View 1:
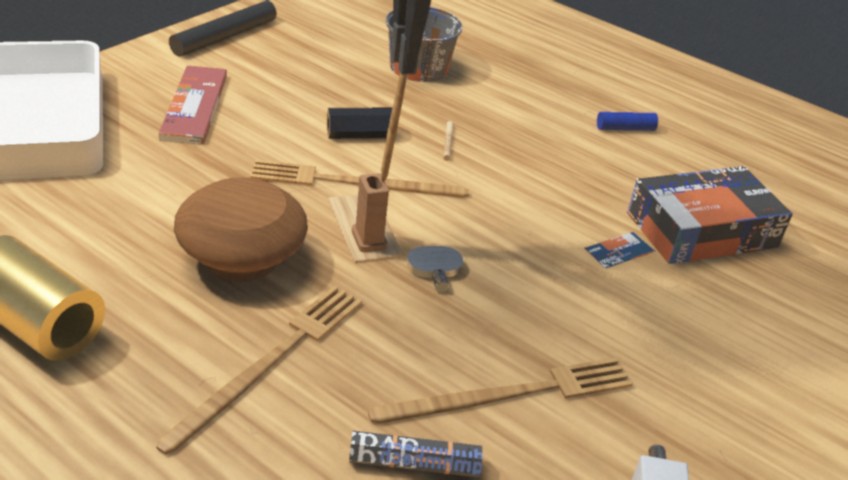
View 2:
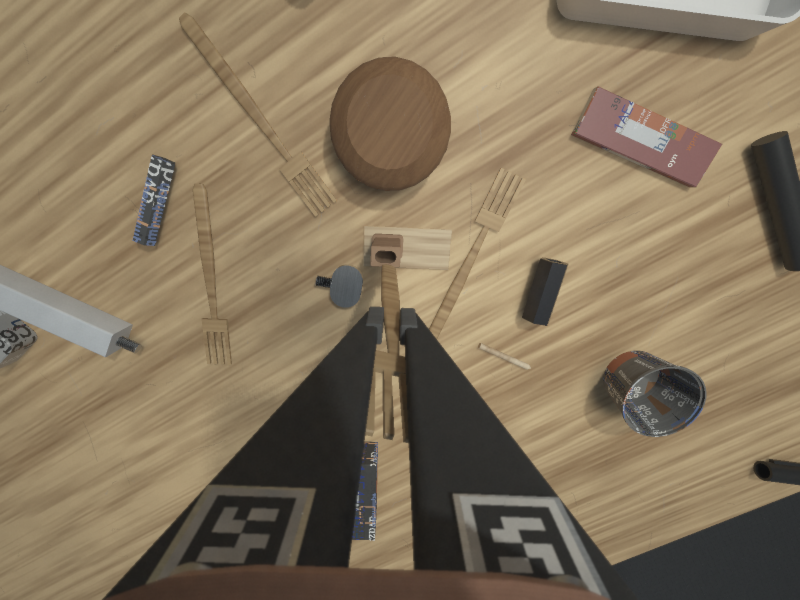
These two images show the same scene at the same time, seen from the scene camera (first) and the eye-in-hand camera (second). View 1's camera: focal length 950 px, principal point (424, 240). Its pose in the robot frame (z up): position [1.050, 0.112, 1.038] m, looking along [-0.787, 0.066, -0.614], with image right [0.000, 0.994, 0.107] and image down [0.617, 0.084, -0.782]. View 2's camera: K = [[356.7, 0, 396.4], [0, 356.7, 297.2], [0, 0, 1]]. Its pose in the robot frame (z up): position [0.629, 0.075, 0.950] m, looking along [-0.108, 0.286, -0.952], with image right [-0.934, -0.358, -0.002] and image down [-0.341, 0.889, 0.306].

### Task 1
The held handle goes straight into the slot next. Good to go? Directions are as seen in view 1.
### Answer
Not yet. Tilt the held handle's rear end 5° to the left and 5° nearer to the camera, pivoting on its leading end. Turn it 14° anticlockwise, as seen from its rear end. Move the held handle 5 mm to the left and 4 mm nearer to the camera. Then push it straight in.

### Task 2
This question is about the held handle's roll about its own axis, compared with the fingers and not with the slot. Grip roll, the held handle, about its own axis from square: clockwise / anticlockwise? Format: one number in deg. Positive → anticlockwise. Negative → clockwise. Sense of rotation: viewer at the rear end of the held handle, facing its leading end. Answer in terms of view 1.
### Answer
-14
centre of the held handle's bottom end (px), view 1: (383, 178)
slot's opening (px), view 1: (374, 182)
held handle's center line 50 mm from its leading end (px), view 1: (399, 97)
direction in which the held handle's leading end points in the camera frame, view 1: [-0.19, 0.82, 0.54]
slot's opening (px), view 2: (385, 256)
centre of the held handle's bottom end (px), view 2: (388, 266)
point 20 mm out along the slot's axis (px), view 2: (384, 264)
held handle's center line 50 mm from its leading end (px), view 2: (390, 300)
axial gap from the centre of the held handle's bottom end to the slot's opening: 1 mm
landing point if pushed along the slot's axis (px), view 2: (388, 266)
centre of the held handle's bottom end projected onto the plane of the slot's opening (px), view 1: (383, 179)

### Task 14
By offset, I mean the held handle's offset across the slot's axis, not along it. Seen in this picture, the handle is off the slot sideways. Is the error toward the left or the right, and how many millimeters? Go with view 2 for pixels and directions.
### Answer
Toward the right, 2 mm

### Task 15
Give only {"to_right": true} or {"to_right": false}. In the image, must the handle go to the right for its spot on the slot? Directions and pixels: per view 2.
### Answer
{"to_right": false}
